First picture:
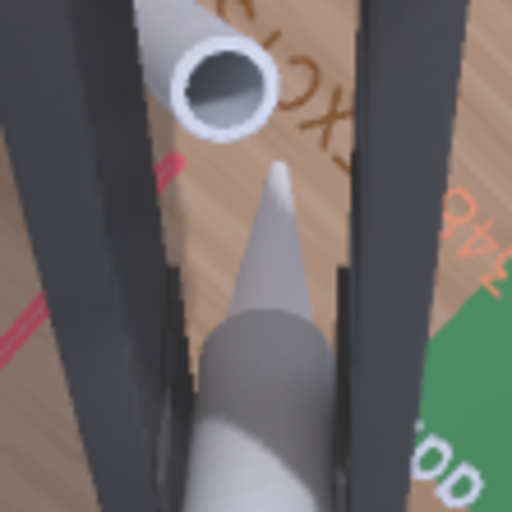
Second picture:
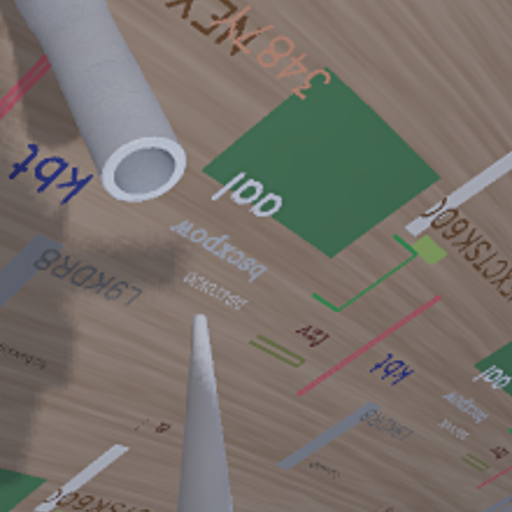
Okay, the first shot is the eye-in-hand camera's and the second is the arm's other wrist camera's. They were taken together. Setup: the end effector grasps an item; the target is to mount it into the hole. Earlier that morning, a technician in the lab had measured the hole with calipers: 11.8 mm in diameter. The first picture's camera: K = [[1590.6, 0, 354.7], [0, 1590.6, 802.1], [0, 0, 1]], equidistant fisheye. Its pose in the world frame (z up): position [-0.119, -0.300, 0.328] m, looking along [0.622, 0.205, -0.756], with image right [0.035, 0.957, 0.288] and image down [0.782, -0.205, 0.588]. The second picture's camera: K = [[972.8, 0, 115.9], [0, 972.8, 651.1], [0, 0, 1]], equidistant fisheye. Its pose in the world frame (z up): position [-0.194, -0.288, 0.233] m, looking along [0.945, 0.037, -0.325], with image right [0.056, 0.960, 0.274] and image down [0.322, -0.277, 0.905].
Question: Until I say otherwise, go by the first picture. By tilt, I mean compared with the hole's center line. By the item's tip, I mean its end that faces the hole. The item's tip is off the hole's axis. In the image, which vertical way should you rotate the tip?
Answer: Down
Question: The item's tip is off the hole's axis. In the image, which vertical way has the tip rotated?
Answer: Up
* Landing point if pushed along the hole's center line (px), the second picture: (140, 184)
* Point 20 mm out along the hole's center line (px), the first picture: (258, 118)
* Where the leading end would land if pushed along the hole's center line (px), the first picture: (220, 112)
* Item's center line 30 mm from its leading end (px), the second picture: (204, 487)
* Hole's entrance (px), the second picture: (144, 171)
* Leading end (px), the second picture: (199, 317)
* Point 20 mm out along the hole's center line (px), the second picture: (178, 244)
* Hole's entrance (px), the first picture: (225, 89)
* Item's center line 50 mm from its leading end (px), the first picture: (264, 390)
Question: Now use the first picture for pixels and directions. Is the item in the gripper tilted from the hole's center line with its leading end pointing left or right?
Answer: Right
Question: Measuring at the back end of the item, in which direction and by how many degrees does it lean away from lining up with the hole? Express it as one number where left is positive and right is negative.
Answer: +16°
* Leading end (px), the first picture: (278, 168)
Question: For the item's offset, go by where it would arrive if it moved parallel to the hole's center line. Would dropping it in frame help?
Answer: No
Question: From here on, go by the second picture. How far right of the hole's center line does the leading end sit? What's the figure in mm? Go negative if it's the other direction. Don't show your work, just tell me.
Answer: -1.8
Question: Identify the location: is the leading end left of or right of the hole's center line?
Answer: Left
